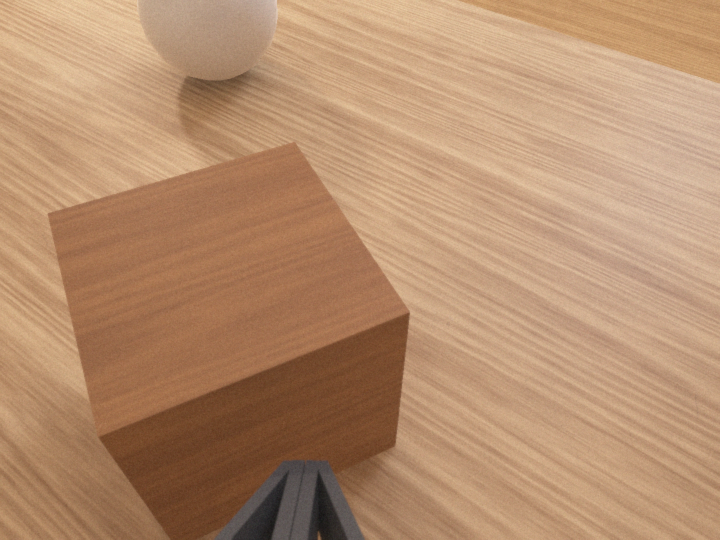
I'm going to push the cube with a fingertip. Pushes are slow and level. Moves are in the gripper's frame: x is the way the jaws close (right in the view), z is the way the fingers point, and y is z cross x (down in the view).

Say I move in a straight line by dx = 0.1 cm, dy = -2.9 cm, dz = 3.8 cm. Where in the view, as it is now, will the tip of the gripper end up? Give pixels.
(321, 296)

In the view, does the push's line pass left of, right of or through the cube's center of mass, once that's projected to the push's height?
Right of it

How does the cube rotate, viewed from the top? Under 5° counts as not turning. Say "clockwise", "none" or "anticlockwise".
anticlockwise
